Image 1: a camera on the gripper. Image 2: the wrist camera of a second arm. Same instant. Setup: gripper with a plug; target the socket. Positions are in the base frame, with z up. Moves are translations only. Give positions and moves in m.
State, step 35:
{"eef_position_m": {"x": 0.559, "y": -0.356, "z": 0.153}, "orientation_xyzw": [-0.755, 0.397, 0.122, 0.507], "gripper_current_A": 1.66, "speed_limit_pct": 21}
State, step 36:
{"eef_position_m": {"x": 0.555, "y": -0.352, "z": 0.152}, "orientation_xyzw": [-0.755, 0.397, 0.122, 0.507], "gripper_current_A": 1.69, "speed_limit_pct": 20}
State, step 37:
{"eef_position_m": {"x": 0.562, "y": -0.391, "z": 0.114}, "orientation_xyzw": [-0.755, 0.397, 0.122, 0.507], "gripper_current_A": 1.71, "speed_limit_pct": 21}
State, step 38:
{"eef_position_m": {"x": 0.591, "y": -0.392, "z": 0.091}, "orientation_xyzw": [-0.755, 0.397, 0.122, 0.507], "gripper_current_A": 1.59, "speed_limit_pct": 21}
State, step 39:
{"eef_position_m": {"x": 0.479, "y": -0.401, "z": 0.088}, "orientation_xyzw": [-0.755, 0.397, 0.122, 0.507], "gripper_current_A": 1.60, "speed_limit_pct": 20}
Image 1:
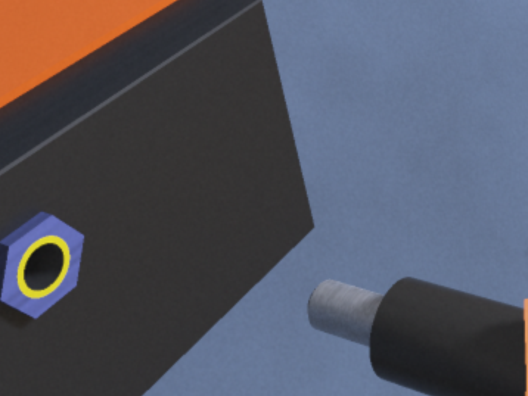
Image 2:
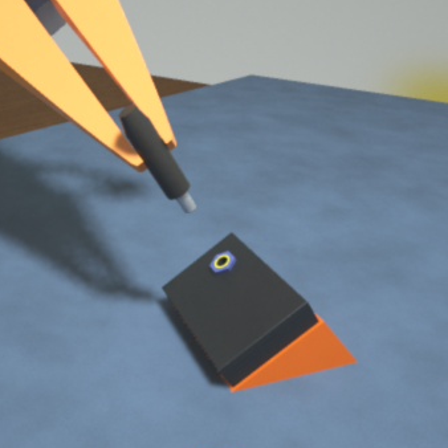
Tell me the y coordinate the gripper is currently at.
-0.401 m
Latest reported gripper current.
1.60 A
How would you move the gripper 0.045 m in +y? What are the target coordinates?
{"x": 0.479, "y": -0.356, "z": 0.088}
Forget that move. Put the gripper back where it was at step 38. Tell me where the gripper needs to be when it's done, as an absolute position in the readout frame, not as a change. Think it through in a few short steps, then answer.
Now at {"x": 0.479, "y": -0.401, "z": 0.088}
Move by {"x": 0.112, "y": 0.009, "z": 0.003}
x: 0.479 + 0.112 = 0.591
y: -0.401 + 0.009 = -0.392
z: 0.088 + 0.003 = 0.091
Answer: {"x": 0.591, "y": -0.392, "z": 0.091}
